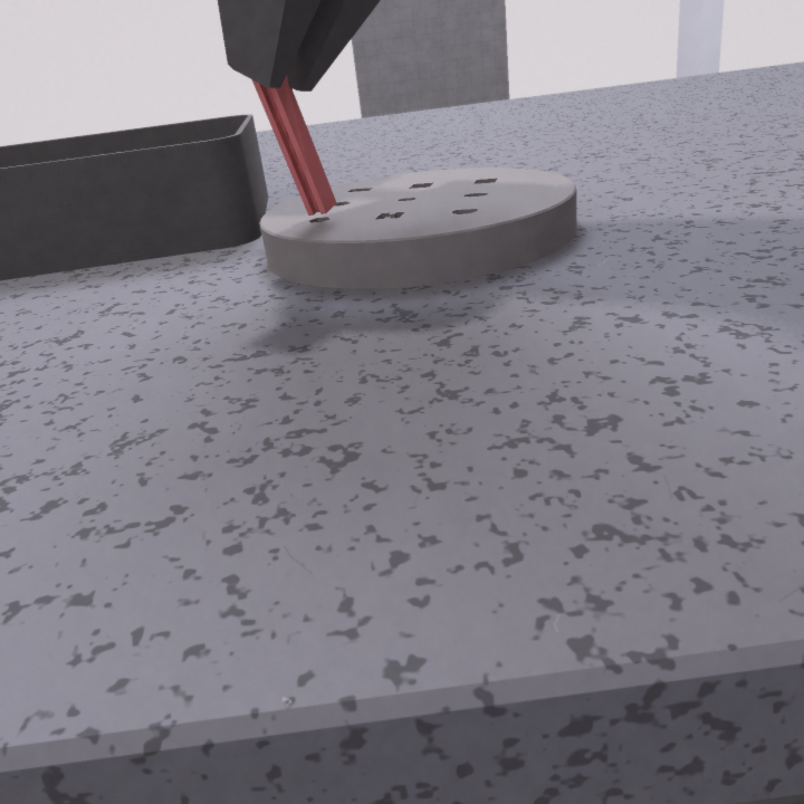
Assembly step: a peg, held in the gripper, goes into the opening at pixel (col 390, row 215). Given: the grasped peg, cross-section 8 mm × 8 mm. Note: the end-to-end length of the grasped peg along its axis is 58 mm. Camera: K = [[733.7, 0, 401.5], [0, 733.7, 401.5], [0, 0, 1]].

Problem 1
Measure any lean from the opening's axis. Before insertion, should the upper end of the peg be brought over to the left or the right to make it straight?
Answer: right

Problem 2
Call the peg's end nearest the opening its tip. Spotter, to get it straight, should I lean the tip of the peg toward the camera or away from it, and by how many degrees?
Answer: Toward the camera, 8°

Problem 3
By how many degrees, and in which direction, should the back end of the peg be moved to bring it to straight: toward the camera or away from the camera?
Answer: 8°, away from the camera

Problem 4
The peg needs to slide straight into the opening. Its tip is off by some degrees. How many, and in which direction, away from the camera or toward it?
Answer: 8 degrees, away from the camera.

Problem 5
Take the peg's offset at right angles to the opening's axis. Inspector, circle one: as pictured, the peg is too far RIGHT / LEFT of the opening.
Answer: Left

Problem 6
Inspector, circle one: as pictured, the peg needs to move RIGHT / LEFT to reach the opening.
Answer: Right
